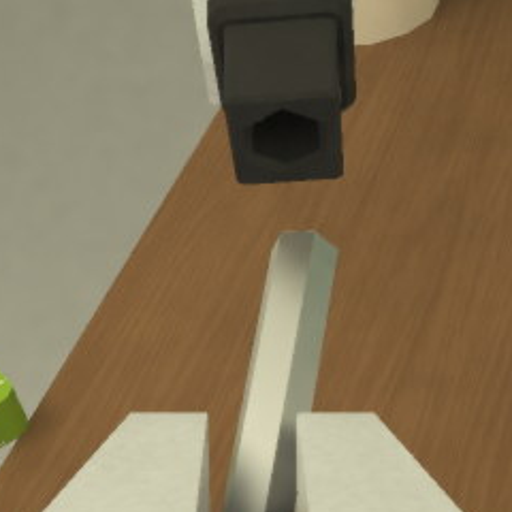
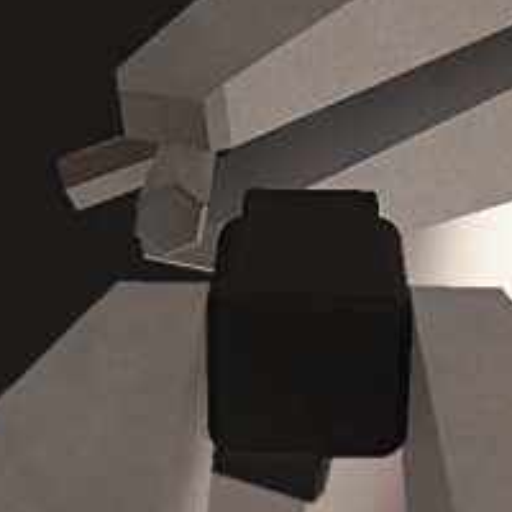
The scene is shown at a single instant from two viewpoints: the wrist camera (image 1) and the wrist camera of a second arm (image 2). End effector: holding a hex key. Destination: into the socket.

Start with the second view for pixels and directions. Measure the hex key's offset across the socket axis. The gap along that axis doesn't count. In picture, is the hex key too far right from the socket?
No

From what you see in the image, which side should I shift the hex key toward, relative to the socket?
The right

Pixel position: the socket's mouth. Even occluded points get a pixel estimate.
(310, 243)

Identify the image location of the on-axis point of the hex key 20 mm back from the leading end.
(182, 175)

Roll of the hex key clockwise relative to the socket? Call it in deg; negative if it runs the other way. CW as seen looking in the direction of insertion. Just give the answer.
20.5

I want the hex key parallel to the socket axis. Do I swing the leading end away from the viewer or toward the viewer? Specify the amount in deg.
10.1° away

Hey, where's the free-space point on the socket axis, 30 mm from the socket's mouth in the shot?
(311, 124)

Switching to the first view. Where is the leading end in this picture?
(305, 246)

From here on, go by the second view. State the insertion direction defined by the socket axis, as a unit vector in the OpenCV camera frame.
[0.01, 0.44, -0.90]

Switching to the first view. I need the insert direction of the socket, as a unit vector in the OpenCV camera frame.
[-0.01, -0.88, 0.47]

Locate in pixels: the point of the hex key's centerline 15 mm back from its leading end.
(280, 385)

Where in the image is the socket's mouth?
(285, 142)

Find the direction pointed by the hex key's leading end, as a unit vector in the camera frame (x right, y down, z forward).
[0.16, -0.89, 0.42]

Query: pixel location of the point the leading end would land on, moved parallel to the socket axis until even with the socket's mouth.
(304, 228)

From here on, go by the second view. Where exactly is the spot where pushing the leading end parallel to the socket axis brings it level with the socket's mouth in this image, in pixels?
(167, 231)

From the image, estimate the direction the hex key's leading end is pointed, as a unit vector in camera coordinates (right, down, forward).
[0.05, 0.28, -0.96]

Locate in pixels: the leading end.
(170, 220)

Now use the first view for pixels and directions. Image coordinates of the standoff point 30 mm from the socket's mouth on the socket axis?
(291, 446)

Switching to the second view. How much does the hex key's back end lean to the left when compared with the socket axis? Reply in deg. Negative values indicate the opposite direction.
0.7

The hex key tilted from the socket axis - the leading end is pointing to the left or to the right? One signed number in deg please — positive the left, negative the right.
-0.7
